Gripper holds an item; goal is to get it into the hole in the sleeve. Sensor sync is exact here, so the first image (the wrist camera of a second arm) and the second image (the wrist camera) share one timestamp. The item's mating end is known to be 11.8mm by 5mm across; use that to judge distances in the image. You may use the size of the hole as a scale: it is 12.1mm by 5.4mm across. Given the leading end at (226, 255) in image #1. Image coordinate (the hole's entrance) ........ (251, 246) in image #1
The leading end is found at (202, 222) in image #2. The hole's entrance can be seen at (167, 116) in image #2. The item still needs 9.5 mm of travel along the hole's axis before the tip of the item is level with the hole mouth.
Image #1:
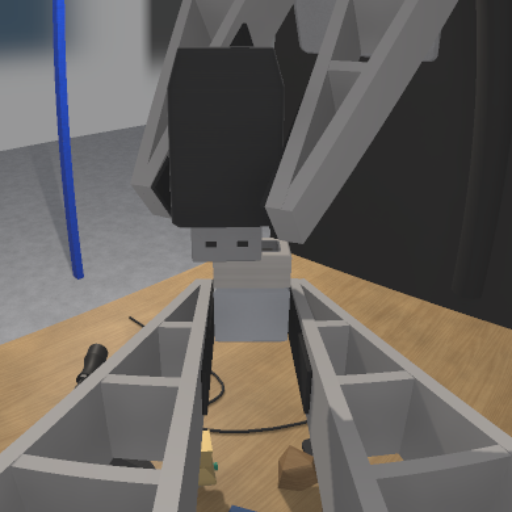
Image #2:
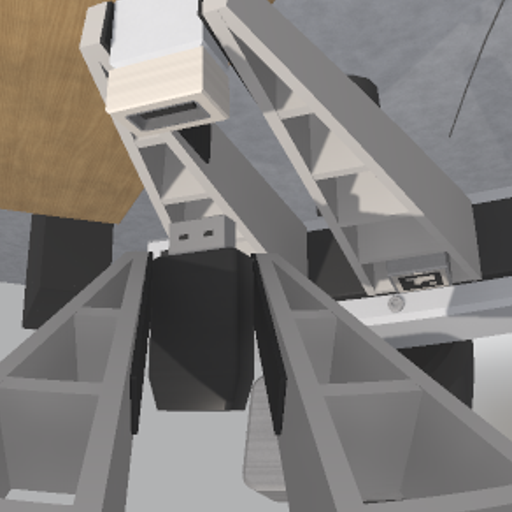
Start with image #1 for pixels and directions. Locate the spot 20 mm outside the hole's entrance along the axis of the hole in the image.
(252, 160)
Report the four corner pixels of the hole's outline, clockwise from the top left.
(225, 241), (277, 241), (279, 250), (224, 251)
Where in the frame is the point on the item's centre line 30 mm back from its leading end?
(225, 80)
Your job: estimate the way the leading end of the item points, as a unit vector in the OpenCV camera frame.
[0.00, 0.96, 0.27]
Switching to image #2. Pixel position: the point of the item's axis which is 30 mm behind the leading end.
(201, 381)
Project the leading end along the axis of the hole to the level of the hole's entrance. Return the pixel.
(202, 175)
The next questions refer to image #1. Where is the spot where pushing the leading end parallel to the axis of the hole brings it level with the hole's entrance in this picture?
(226, 302)
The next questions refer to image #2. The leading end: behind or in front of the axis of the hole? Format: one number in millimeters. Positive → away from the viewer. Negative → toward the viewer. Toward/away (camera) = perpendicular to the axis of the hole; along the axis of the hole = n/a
24.5
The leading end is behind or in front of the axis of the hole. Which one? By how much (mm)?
Behind, 24.5 mm
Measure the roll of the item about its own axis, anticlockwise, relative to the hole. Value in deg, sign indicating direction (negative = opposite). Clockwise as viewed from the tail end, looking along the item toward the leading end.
2.8
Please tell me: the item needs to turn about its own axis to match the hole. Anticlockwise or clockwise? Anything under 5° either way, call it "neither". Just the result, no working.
neither
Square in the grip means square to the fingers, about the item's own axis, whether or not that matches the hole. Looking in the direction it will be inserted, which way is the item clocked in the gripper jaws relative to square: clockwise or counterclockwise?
Counterclockwise
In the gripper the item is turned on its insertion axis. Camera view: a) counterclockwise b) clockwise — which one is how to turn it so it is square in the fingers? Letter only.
b
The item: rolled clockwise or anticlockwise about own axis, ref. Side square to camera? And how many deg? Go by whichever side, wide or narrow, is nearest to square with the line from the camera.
Anticlockwise, 27.8°
